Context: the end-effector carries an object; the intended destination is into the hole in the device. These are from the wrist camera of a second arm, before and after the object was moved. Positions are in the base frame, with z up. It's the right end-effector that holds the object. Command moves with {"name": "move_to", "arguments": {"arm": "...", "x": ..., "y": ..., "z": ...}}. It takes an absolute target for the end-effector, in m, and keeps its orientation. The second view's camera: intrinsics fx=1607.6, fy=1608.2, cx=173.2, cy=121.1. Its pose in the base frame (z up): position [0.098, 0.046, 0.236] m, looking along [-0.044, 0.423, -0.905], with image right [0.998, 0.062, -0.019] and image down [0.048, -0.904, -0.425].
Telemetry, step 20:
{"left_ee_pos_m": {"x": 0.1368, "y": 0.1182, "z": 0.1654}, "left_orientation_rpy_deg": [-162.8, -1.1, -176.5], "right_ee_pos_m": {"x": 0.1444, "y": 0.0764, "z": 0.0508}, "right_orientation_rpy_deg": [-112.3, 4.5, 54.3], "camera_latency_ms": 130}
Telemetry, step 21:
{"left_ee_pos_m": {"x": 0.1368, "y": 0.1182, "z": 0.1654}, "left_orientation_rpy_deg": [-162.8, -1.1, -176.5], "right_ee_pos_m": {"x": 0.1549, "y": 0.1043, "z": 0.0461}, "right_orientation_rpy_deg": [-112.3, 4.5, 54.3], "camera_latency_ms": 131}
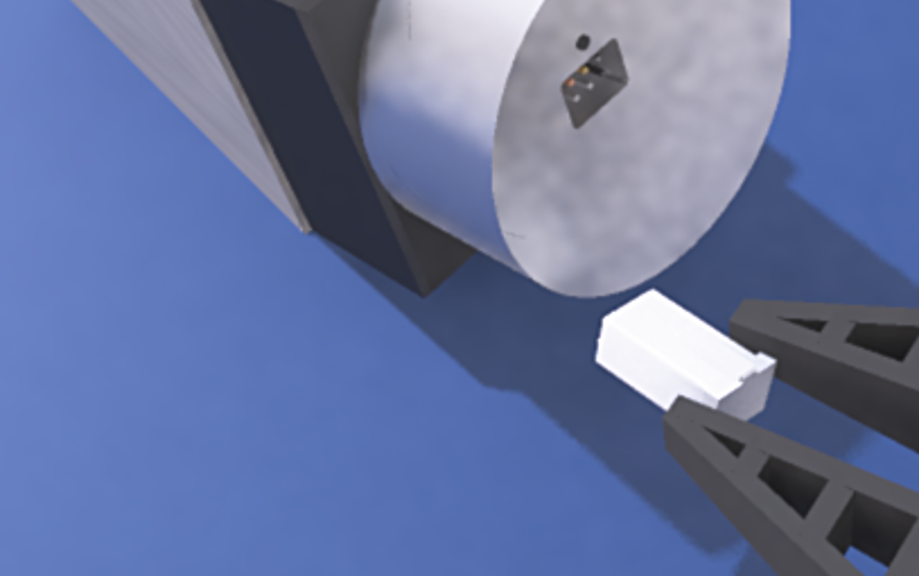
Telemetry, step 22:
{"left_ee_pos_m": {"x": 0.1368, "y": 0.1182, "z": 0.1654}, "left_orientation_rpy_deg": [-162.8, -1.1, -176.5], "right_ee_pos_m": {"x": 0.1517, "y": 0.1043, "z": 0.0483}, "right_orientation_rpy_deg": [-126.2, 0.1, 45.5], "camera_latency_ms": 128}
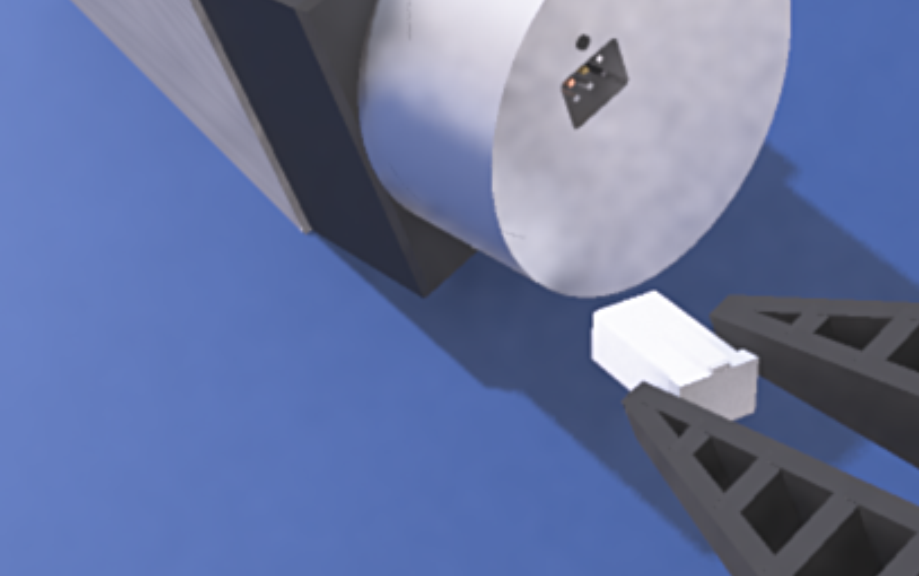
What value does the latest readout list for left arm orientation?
[-162.8, -1.1, -176.5]
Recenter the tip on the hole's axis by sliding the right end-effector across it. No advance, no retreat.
{"name": "move_to", "arguments": {"arm": "right", "x": 0.1480, "y": 0.1240, "z": 0.0732}}
